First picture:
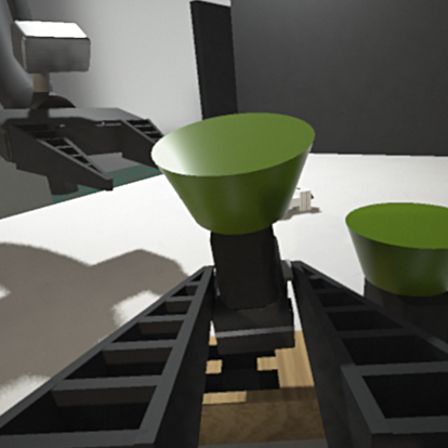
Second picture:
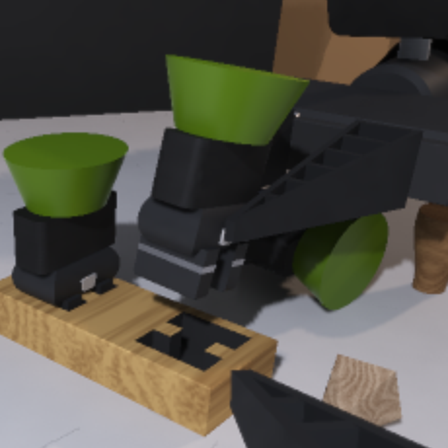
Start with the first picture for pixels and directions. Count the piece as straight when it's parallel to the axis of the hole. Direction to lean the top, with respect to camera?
Away from the camera.
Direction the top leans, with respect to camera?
Toward the camera.
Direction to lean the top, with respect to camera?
Away from the camera.
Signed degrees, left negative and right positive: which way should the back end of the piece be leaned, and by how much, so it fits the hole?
+2.7°
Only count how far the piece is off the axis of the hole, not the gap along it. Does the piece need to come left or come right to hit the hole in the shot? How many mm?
Left, 8 mm
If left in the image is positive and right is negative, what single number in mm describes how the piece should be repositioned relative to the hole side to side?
+8 mm
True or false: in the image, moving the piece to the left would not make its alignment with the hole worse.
True
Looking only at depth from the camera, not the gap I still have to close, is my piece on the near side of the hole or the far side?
It's on the near side.
